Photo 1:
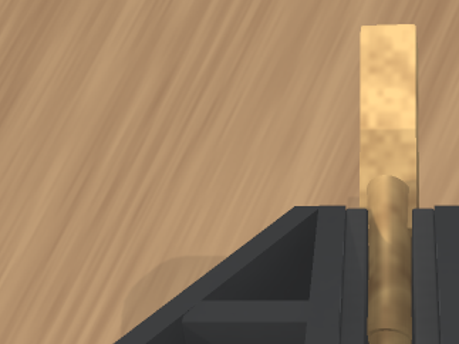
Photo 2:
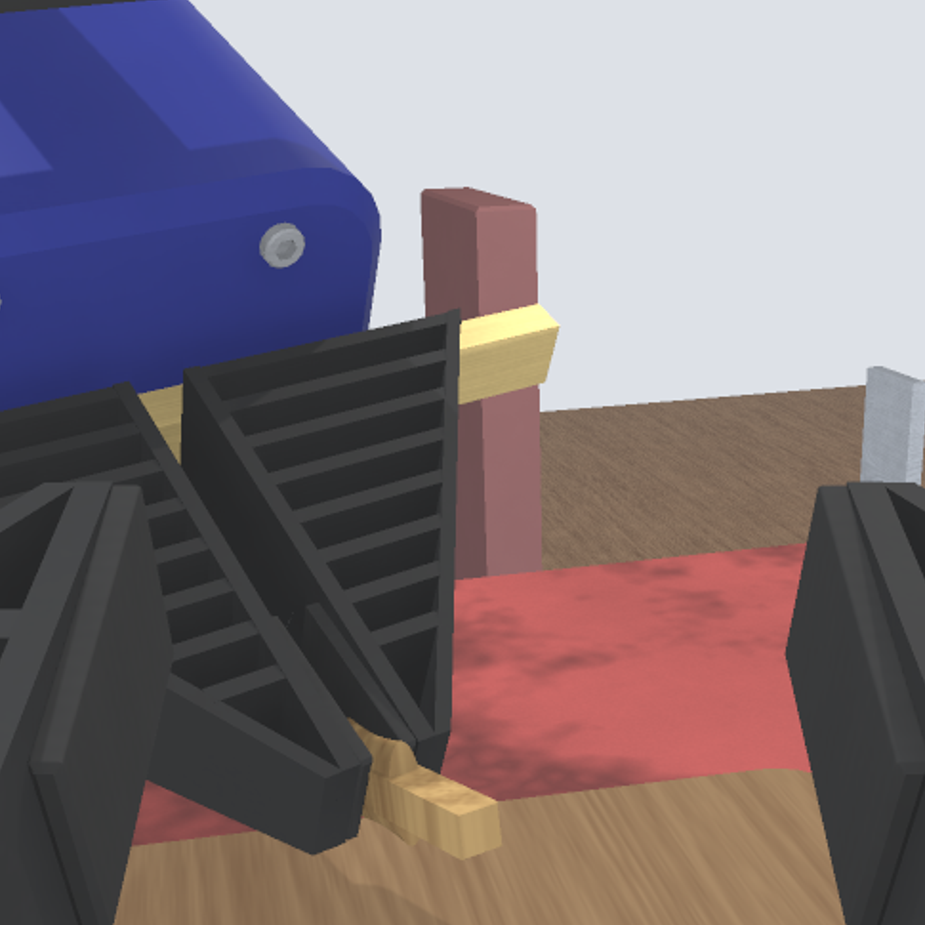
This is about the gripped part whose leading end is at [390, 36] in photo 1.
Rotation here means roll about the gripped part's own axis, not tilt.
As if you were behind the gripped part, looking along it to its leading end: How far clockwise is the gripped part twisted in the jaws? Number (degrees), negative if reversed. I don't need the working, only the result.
-4
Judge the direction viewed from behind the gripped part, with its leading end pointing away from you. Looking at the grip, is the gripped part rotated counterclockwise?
yes
